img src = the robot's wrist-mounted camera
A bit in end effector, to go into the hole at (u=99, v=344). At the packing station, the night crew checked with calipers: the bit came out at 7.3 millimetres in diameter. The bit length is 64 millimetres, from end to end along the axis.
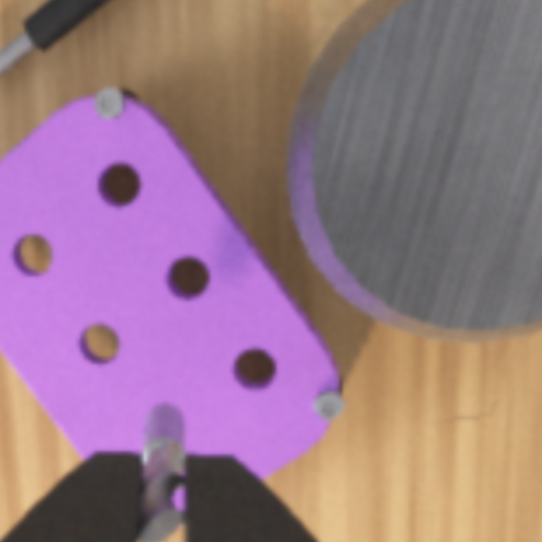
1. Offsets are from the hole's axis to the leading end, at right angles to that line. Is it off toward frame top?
No
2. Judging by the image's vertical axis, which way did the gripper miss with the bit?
Down
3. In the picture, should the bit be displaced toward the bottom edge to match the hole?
No
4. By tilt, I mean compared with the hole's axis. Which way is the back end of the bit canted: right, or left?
It's canted right.
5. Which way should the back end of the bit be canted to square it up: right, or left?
It should be canted left.
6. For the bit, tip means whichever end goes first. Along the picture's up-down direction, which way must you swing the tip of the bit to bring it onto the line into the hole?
Upward
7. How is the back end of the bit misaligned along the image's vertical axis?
Tilted up
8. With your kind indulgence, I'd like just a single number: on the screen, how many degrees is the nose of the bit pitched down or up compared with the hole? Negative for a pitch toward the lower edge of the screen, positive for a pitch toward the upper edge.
-3°
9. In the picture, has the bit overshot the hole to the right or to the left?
It has overshot to the right.
